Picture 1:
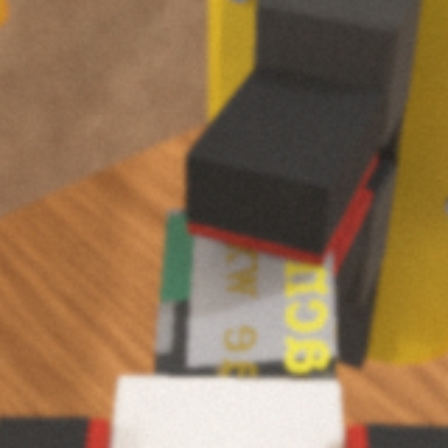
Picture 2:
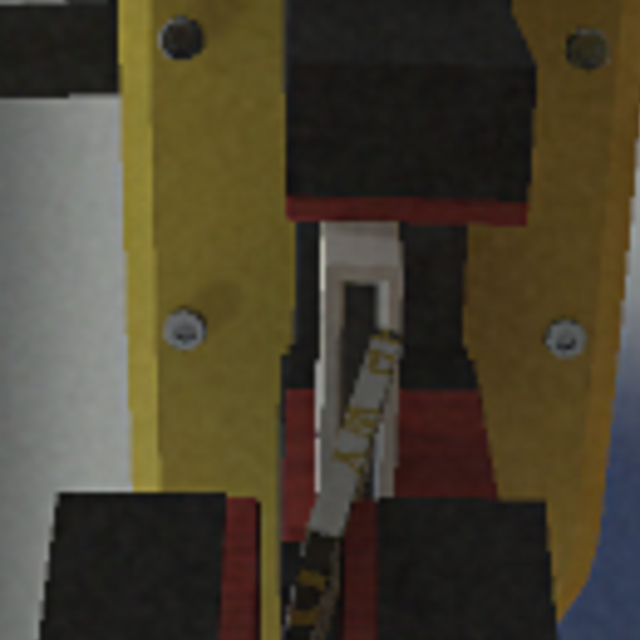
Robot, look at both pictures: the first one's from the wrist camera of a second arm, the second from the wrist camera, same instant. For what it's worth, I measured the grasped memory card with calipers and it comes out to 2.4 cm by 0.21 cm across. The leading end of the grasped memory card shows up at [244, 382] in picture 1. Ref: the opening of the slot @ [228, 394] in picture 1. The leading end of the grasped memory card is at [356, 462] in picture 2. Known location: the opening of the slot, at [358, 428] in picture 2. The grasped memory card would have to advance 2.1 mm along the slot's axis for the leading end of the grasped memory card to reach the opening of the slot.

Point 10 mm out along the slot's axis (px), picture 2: [361, 486]

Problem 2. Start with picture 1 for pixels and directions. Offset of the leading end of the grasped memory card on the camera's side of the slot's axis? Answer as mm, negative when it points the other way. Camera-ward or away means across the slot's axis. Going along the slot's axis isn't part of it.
0.1
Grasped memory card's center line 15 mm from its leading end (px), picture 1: [246, 293]

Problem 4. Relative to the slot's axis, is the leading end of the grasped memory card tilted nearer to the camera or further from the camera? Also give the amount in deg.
9° further
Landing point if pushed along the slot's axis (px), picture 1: [244, 394]
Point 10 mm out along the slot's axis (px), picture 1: [229, 340]

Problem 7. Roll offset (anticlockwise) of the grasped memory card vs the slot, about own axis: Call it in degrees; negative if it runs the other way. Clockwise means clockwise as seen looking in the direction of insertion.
-11
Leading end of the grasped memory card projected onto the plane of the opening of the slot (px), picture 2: [356, 451]
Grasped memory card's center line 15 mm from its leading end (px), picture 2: [327, 556]

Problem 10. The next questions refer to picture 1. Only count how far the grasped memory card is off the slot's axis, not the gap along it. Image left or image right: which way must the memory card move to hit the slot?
Image left
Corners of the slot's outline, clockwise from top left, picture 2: [344, 283], [382, 284], [371, 562], [336, 562]

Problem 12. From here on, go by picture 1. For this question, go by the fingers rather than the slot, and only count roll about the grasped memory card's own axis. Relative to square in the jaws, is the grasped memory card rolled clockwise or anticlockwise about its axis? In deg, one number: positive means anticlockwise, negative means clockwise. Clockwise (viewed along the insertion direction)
-11

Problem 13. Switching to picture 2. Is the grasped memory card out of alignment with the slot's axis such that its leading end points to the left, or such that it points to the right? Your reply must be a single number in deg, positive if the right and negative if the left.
9
